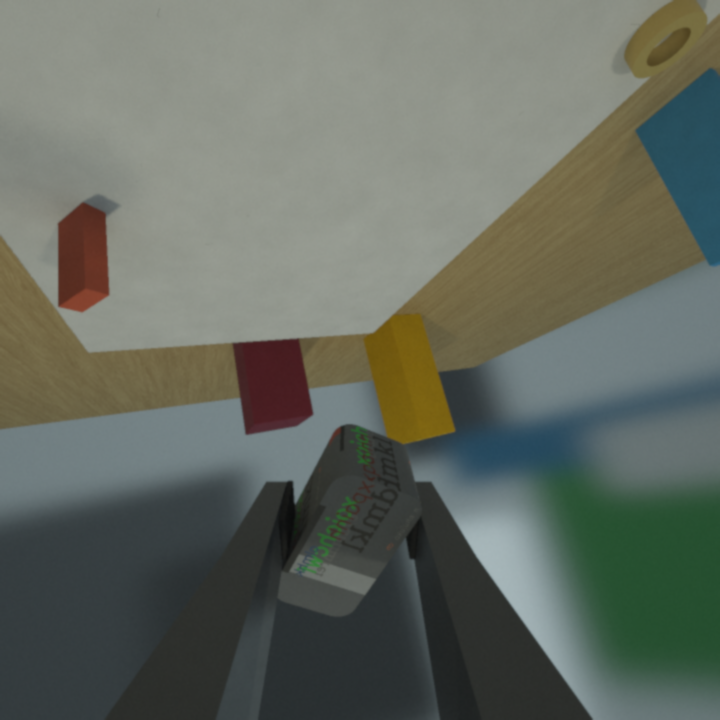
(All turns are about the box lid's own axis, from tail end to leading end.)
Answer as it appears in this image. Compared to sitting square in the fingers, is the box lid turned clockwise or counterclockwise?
Clockwise
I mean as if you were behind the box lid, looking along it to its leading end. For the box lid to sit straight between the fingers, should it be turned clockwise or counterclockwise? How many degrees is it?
Counterclockwise, 25 degrees
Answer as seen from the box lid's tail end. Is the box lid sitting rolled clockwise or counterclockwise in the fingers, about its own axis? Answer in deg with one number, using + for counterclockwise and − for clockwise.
-25
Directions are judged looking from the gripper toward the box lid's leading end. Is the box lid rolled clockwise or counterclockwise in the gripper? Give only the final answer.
Clockwise
